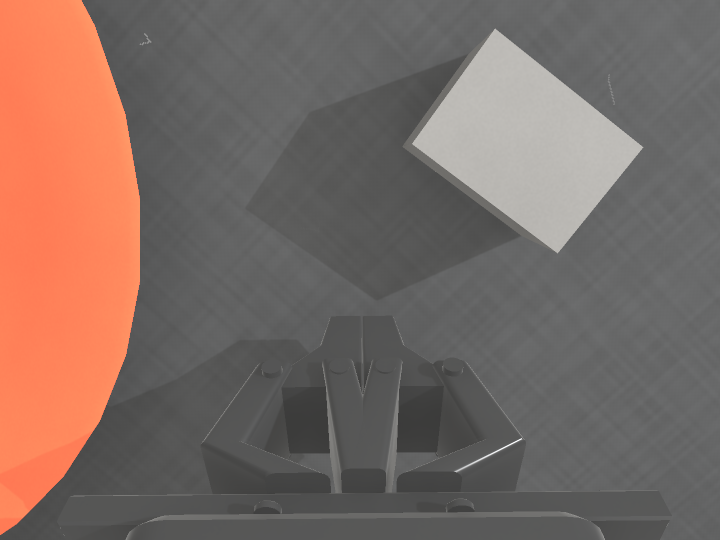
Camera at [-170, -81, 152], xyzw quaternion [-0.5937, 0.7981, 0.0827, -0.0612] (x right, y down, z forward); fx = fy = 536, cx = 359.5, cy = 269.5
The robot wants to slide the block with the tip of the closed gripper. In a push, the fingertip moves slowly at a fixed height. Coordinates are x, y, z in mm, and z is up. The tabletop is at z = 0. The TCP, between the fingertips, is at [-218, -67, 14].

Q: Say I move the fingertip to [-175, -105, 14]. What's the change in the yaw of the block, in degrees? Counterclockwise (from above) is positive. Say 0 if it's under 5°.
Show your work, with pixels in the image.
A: The push goes from [362, 348] to [456, 149].
In the image, it goes mostly up.
The center of mass is at [510, 146].
The push's line passes left of the center of mass.
Pushing up, left of the center of mass, turns it clockwise.
Answer: -17
